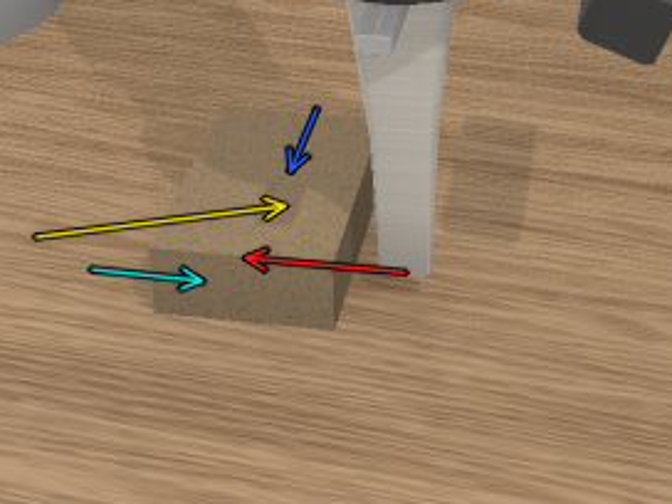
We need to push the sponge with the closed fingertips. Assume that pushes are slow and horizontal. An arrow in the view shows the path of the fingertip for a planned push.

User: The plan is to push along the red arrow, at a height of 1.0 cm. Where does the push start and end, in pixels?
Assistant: From [405, 272] to [246, 258]

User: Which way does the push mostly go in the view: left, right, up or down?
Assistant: left

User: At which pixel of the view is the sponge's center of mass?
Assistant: [274, 211]

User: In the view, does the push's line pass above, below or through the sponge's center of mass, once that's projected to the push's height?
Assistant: Below it

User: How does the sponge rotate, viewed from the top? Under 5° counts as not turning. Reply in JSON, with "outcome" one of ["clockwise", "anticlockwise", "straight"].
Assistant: {"outcome": "clockwise"}
